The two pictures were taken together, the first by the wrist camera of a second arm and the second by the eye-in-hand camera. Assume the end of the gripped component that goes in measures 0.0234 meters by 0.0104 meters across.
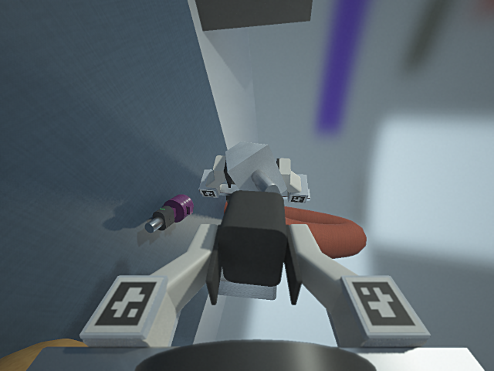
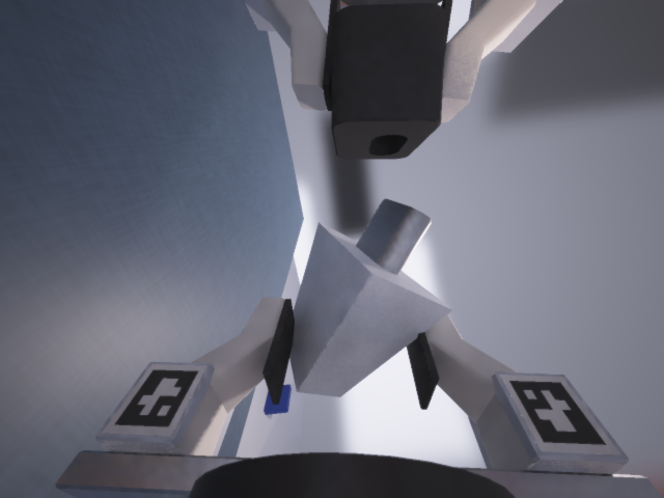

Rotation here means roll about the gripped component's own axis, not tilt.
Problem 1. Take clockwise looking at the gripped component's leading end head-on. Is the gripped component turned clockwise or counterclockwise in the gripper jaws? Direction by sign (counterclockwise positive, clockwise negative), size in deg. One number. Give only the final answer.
26
